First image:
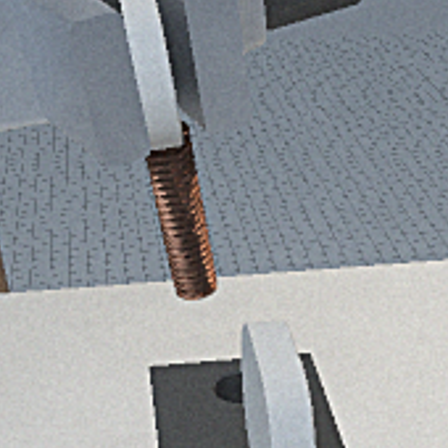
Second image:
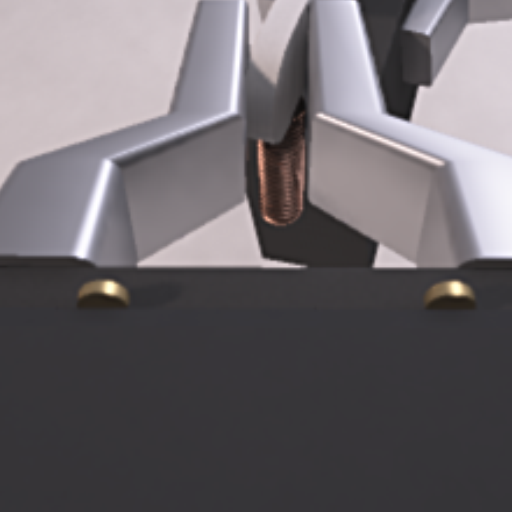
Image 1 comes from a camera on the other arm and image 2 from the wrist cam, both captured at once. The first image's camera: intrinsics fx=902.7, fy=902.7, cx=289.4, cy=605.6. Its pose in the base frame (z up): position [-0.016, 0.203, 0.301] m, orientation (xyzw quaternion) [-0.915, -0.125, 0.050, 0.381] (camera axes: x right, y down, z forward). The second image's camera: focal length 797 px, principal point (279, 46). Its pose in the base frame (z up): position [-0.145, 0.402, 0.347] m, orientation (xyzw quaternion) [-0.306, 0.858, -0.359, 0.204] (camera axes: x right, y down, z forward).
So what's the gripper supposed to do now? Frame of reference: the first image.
Swing the held screw's back end 7° right and 3° away from the camera, pivoting on its tip. Move the held screw 6.6 mm right and 26.9 mm towards the camera. Then guide it straight in.
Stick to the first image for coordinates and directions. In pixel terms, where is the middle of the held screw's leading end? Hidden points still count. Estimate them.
(196, 289)
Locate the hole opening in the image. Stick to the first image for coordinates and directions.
(241, 386)
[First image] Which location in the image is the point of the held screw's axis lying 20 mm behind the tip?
(173, 175)
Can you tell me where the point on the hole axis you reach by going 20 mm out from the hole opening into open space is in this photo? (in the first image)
(237, 264)
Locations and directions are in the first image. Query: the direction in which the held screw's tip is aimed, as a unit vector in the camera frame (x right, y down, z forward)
[0.11, 0.65, 0.75]
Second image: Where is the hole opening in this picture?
(302, 112)
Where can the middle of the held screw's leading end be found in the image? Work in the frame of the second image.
(280, 208)
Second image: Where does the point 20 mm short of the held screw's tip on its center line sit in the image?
(281, 133)
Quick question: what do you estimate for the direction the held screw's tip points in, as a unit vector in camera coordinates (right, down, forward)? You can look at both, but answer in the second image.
[0.00, 0.76, 0.65]
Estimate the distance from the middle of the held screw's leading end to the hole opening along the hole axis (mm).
3.3
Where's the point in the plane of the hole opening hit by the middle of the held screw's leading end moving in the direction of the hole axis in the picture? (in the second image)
(283, 219)
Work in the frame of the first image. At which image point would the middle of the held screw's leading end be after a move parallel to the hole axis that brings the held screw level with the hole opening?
(198, 306)
